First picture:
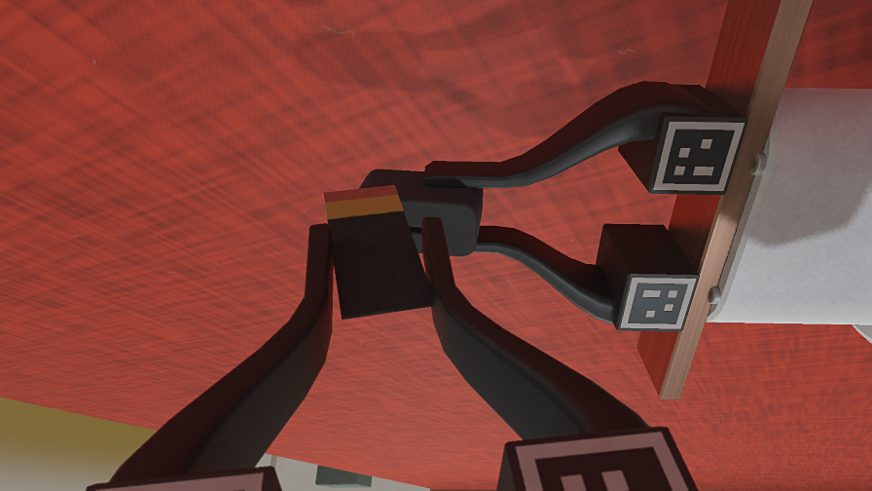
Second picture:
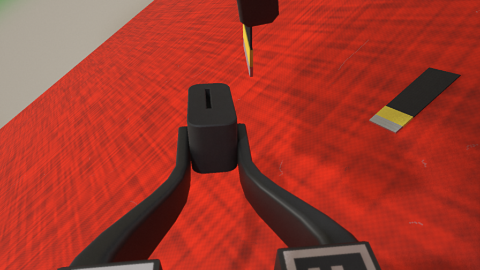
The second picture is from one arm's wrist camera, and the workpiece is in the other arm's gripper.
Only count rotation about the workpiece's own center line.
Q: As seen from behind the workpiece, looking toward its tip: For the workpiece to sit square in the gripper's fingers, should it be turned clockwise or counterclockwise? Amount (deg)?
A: 0°

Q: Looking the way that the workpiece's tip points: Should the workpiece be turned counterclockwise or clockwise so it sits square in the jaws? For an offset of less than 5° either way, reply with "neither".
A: neither

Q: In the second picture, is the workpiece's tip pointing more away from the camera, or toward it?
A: Away
